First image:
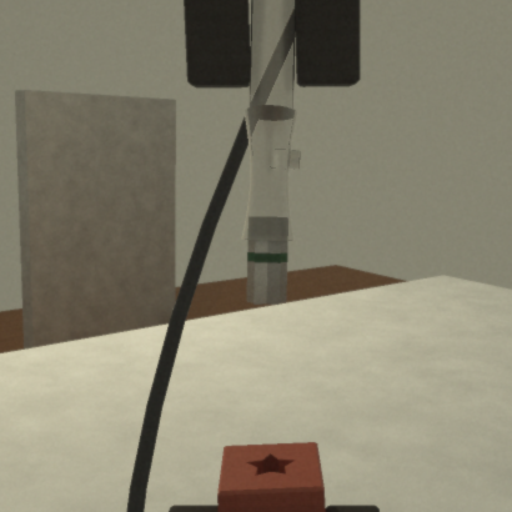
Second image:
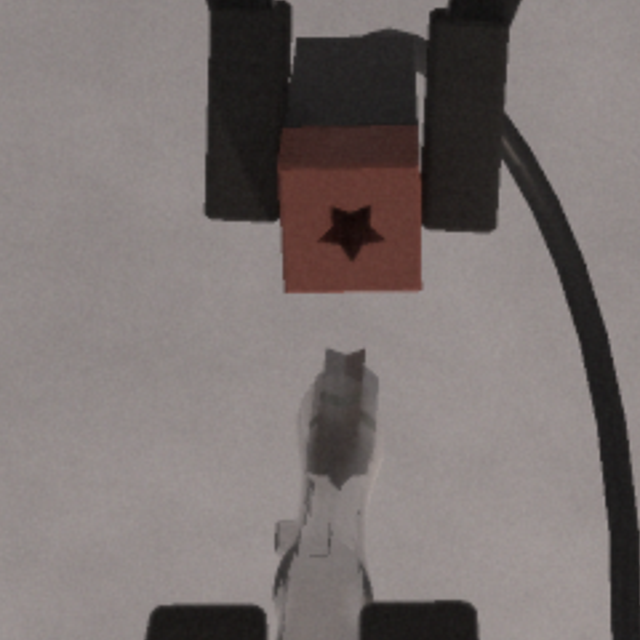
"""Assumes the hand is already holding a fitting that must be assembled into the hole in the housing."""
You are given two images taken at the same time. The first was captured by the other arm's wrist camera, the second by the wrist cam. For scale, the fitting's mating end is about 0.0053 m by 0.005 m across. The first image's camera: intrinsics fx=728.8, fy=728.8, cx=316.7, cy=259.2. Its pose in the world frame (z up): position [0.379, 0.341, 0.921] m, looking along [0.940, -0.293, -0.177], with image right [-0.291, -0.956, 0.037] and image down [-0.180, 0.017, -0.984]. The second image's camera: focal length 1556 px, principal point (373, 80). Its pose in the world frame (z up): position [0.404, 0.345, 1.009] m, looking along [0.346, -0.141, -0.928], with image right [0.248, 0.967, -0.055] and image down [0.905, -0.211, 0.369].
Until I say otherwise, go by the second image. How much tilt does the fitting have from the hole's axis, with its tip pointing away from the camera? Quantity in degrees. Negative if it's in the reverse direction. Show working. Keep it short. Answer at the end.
Tip at (347, 368)
20 mm back along its center line: (328, 551)
If it were straight, that would be at (341, 520)
The difference has a component of 33.9 px farther from the camera
At about 11.62 px/mm, that's 33.9 / 11.62 = 2.9 mm
Its back end leans asin(2.9 / 20) = 8° that way, so its tip points closer to the camera
Answer: -8
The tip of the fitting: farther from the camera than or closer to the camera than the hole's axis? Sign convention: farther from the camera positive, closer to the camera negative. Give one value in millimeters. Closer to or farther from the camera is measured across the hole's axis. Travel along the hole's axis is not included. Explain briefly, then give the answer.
The second image: tip at (347, 368), hole at (350, 230)
The first image: tip at (266, 303), hole at (270, 464)
Let g be the gap along the axis, d the offset away from the second image's camera, and s the offset to the right in the second image
s ≈ 0.1 mm
In the second image it looks 11.3 mm out along the axis: 0.45 g + 0.89 d = 11.3
In the first image it looks 20.3 mm out along the axis: 0.9 g + 0.44 d + 0.03 s = 20.3
Solving: g = 21.7 mm, d = 1.7 mm
Answer: +1.7
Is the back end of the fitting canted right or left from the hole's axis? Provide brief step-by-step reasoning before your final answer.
Tip at (347, 368)
20 mm back along its center line: (328, 551)
If it were straight, that would be at (341, 520)
The difference has a component of 11.3 px left
At about 14.09 px/mm, that's 11.3 / 14.09 = 0.8 mm
Its back end leans asin(0.8 / 20) = 2° that way, so its tip points right
Answer: Left
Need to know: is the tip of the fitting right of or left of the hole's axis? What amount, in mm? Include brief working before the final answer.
Tip at (347, 368), hole at (350, 230)
Gap along the axis ≈ 21.9 mm
Pushed straight in, it lands at (351, 245)
Its miss has a component of 1.5 px right
Scale that way ≈ 10.47 px/mm
Offset = 1.5 / 10.47 = 0.1 mm
Answer: Right, 0.1 mm
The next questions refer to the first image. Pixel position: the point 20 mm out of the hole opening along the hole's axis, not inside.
(267, 320)
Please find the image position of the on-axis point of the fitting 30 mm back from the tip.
(272, 71)
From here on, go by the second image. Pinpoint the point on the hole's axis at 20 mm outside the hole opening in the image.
(346, 339)
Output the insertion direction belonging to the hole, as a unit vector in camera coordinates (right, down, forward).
[0.01, -0.36, 0.93]
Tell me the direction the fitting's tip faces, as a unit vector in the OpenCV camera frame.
[0.05, -0.49, 0.87]
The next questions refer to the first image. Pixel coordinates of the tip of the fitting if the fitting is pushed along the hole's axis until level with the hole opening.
(270, 459)
